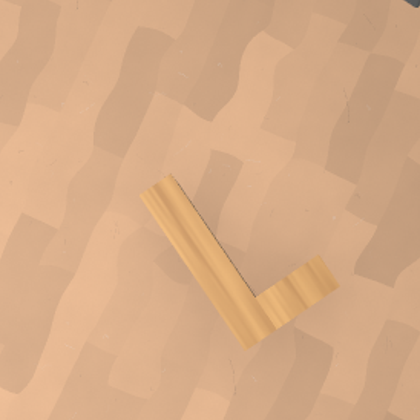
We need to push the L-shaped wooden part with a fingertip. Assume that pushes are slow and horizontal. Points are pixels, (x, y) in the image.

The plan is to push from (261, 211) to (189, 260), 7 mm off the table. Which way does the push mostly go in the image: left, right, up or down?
left

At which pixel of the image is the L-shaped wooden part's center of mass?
(235, 272)

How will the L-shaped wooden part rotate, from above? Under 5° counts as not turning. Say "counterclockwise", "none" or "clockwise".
counterclockwise
